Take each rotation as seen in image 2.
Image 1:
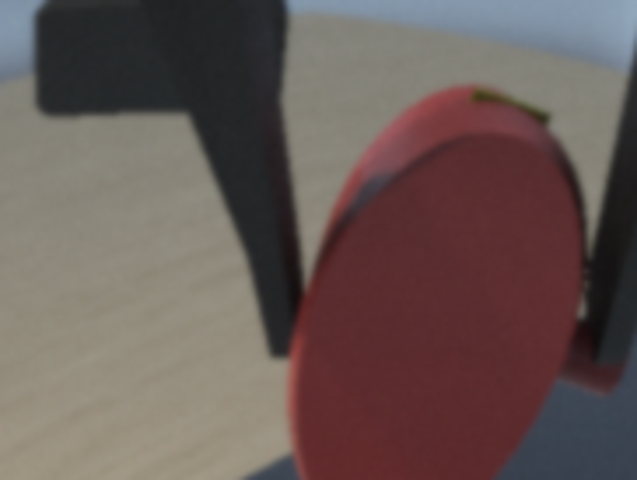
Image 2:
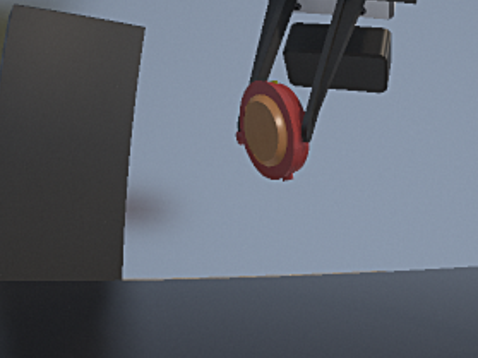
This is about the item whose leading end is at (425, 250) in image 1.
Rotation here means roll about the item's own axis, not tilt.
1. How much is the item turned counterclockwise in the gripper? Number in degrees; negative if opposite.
18

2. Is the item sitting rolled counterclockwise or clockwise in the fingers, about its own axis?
counterclockwise

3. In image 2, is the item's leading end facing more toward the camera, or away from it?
toward
